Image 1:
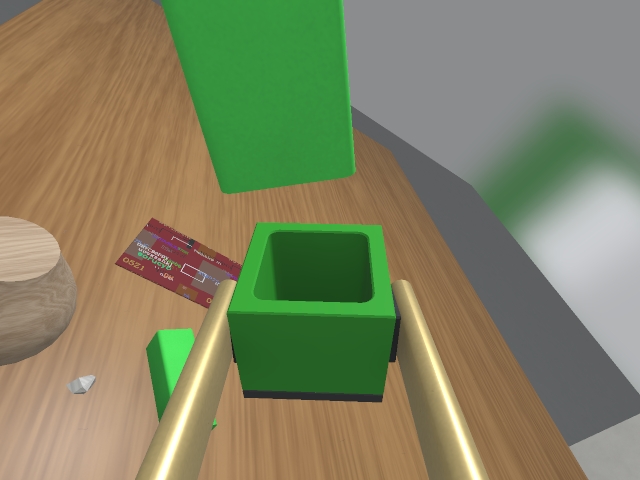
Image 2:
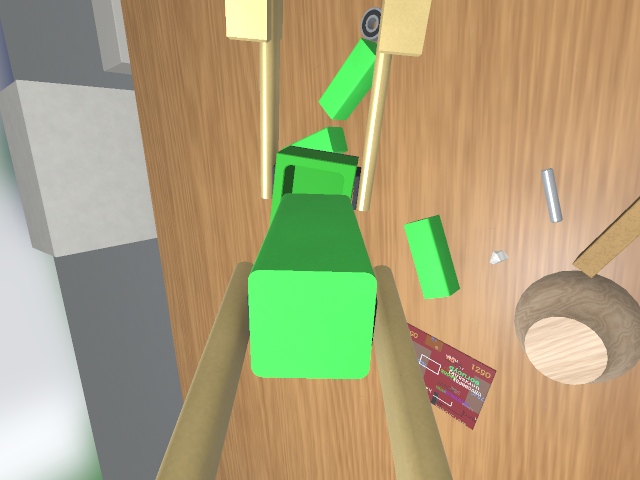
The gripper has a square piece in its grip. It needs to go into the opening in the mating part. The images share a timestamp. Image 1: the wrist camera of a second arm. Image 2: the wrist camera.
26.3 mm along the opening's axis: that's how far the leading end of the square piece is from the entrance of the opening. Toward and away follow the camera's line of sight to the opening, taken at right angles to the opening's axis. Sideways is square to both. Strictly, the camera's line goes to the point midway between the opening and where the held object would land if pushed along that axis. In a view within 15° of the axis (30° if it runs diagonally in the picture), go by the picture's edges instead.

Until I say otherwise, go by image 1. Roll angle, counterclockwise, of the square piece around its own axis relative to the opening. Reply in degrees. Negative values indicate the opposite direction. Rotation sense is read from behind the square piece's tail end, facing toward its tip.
6
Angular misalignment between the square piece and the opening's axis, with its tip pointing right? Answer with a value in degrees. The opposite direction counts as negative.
7
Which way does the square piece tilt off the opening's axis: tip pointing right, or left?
Right
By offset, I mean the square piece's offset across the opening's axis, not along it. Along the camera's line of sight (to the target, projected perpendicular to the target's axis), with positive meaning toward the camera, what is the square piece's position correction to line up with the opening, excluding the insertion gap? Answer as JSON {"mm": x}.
{"mm": 5.5}
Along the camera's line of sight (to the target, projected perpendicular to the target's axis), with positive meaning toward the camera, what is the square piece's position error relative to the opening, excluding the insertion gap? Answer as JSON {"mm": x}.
{"mm": -5.5}
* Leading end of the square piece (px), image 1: [288, 157]
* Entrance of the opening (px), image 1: [315, 261]
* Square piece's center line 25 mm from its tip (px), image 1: [265, 33]
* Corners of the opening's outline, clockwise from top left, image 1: [269, 230], [367, 232], [373, 301], [250, 298]
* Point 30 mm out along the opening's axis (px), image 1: [314, 150]
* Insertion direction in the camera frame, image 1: [-0.01, 0.81, 0.59]
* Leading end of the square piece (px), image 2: [315, 227]
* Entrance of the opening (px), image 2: [311, 198]
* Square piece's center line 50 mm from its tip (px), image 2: [313, 278]
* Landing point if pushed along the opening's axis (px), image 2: [322, 210]
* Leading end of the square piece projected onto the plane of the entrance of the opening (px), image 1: [293, 250]
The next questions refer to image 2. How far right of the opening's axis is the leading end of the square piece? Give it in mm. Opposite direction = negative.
7.6
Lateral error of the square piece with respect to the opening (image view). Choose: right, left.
Right
